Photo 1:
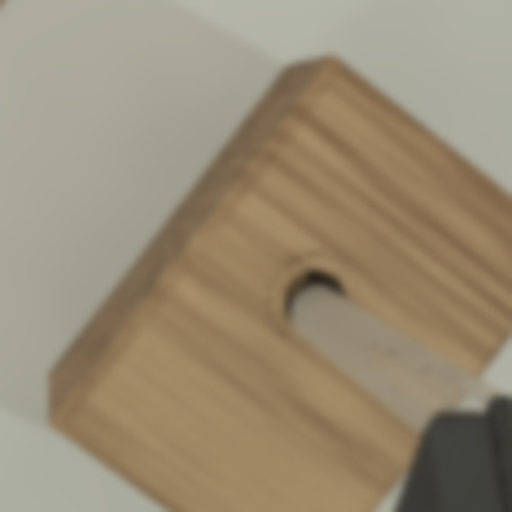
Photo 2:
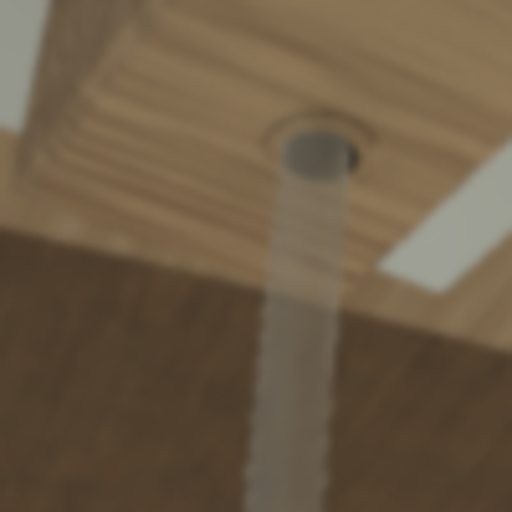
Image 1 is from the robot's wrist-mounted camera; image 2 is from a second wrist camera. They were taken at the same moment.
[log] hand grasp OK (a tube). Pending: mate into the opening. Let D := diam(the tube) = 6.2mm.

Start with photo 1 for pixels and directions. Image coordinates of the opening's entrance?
(315, 301)
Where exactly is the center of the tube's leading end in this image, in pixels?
(317, 313)
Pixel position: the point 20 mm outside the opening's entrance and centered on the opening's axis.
(347, 324)
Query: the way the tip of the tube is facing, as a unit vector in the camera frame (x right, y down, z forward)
[-0.01, -0.04, 1.00]
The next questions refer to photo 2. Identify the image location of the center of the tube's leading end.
(316, 149)
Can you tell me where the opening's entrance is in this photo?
(320, 156)
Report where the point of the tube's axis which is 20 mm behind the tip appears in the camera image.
(298, 328)
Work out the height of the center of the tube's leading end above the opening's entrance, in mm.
0 mm
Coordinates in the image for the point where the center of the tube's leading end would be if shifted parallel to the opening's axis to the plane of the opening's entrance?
(316, 147)
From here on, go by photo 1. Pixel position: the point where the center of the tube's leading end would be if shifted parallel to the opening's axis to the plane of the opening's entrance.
(317, 313)
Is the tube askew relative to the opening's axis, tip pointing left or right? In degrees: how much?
Left, 1°
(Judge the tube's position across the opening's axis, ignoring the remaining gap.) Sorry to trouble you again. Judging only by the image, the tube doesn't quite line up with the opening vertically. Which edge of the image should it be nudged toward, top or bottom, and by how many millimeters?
Top, 1 mm
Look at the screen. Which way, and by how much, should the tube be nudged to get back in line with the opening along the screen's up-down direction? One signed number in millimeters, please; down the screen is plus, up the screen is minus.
-1 mm
